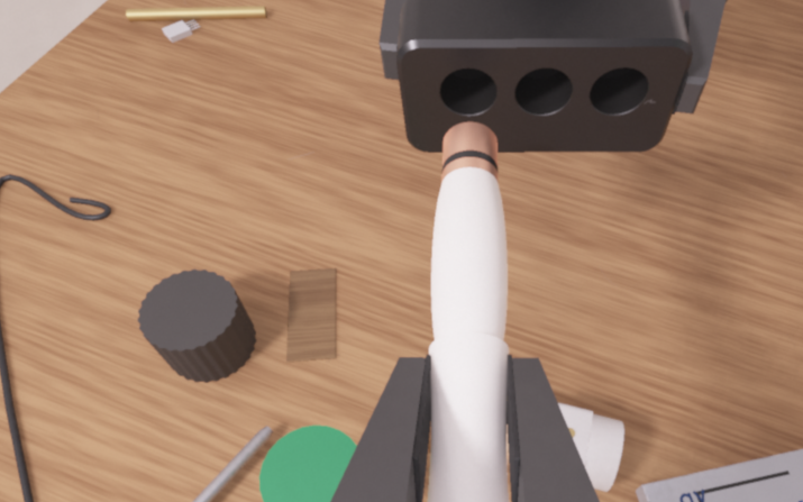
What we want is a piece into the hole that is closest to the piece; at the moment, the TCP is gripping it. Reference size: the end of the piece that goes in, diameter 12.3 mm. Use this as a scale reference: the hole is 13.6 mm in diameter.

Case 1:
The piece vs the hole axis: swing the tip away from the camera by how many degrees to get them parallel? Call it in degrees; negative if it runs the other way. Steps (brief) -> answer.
Tip at x=470, y=141
50 mm back along its center line: x=469, y=337
If it were straight, that would be at x=467, y=337
The difference has a component of 0.0 px towards the camera
At about 2.46 px/mm, that's 0.0 / 2.46 = 0.0 mm
Its rear end leans asin(0.0 / 50) = 0° that way
Answer: 0
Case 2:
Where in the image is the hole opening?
x=468, y=93
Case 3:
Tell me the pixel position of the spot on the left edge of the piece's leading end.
x=444, y=141
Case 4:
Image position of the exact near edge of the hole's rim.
x=468, y=69
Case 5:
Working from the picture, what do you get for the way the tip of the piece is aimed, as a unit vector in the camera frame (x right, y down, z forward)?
[0.01, -0.88, 0.47]
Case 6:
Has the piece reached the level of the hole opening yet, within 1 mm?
no
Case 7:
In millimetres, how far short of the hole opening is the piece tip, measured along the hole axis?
16.0 mm
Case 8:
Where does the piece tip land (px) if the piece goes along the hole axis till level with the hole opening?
x=470, y=92
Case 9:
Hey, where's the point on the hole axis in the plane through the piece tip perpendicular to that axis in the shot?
x=467, y=142
